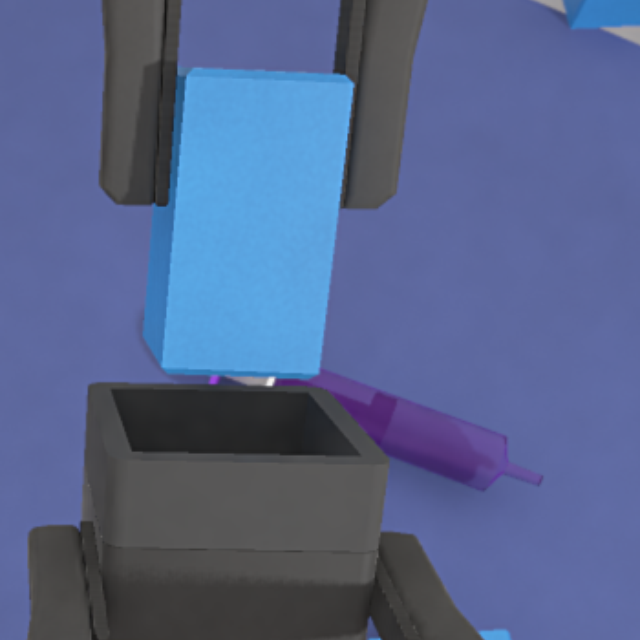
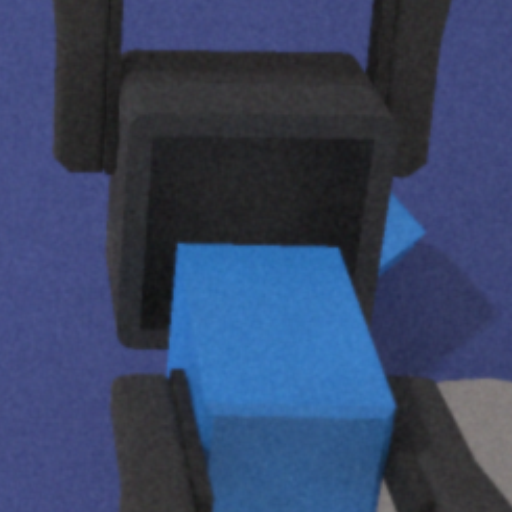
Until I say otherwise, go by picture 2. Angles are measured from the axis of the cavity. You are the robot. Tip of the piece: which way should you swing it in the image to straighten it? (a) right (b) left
b
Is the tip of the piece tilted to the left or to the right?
The tip is tilted to the right.
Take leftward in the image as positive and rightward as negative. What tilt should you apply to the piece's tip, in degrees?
2°
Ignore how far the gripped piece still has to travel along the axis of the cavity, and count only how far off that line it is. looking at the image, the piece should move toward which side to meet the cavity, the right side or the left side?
the right side
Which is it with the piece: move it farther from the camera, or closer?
Move it closer to the camera, 6.8 mm.
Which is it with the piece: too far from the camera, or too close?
Too far from the camera, 6.8 mm.
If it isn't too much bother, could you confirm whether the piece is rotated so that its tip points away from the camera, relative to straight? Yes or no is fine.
No
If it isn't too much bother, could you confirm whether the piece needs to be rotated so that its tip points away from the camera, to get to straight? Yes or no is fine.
Yes
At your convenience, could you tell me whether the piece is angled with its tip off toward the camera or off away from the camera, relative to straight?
Toward
